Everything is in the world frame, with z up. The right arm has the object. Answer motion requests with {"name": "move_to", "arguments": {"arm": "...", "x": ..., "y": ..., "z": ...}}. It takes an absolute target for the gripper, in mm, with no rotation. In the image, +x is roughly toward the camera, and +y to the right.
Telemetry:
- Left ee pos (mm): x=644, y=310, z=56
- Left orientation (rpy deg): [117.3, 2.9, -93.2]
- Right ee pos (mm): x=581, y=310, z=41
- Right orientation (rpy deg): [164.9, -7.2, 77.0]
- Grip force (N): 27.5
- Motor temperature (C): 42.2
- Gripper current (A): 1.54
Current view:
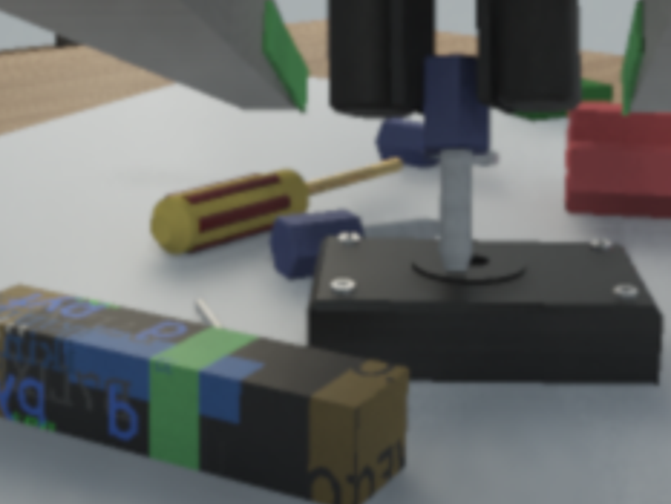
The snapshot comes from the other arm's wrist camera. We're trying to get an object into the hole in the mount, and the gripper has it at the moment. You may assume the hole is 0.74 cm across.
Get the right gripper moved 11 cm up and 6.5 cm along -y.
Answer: {"name": "move_to", "arguments": {"arm": "right", "x": 581, "y": 245, "z": 151}}
